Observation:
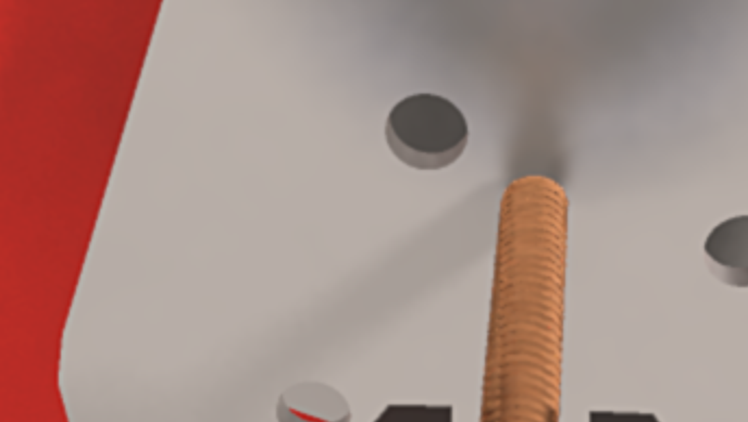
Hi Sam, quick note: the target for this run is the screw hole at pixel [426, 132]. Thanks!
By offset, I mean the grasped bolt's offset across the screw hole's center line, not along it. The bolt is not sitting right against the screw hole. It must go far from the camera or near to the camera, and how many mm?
Near to the camera, by 3.9 mm.

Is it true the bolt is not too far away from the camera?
No

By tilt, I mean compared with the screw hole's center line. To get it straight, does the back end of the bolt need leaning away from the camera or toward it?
Toward the camera

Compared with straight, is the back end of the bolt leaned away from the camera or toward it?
Away from the camera

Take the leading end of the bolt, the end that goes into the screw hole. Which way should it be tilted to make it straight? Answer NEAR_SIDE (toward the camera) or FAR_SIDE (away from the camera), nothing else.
FAR_SIDE

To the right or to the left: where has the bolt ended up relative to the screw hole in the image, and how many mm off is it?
To the right, 10.2 mm

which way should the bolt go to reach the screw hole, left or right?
left
